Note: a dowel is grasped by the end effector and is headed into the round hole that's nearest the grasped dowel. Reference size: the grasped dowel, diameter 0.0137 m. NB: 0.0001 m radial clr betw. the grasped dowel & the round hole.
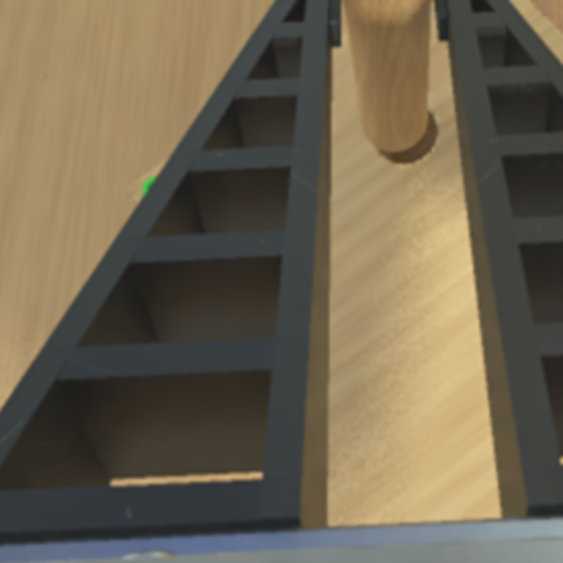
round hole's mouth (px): (405, 132)
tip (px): (393, 119)
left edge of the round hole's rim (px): (374, 135)
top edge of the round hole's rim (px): (405, 102)
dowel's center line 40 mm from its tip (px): (388, 26)
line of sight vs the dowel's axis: 22°
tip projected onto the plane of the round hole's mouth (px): (406, 136)
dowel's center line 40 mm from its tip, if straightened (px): (327, 31)
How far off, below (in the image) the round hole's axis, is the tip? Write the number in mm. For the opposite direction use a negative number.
0.9
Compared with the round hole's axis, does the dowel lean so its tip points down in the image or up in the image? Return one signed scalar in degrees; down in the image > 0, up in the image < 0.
0
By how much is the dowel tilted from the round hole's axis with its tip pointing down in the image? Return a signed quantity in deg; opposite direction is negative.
0
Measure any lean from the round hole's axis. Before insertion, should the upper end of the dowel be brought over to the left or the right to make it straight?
left
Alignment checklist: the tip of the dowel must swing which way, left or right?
right
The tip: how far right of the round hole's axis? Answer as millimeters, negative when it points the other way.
0.1
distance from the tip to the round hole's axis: 0.9 mm
